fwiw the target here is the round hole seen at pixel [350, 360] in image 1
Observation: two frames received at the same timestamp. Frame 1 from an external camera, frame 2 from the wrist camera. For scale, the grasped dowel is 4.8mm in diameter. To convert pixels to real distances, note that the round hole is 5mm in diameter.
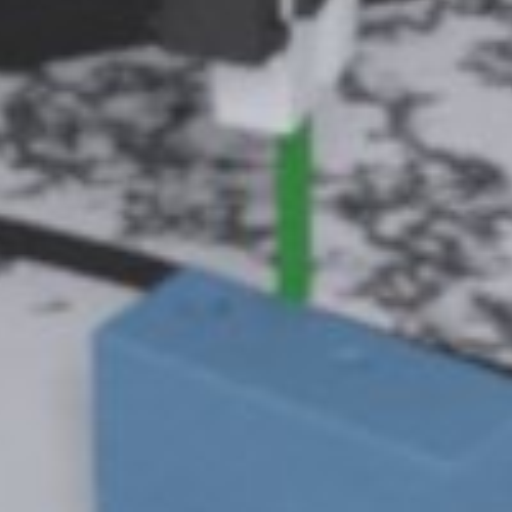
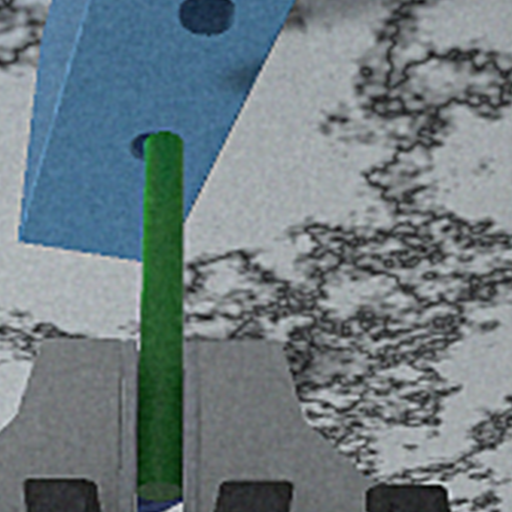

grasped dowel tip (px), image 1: (293, 296)
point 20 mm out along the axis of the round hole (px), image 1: (352, 231)
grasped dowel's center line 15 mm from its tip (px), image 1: (293, 199)
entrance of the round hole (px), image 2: (151, 147)
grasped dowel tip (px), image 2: (164, 144)
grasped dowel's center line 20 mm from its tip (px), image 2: (162, 278)
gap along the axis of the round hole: 0.7 cm
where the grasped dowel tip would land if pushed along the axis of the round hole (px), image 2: (165, 101)
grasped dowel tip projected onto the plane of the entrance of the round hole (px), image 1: (293, 342)
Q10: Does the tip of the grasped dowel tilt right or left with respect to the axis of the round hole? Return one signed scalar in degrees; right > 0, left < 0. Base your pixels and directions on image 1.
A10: 0
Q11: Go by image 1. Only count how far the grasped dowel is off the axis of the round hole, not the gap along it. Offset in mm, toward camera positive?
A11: -5 mm
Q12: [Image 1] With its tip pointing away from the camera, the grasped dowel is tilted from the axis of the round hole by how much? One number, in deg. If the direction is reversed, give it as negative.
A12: 0
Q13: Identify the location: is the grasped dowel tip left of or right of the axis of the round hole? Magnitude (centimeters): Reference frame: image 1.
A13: 0.8 cm left
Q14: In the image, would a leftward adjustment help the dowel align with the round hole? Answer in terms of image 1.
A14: No
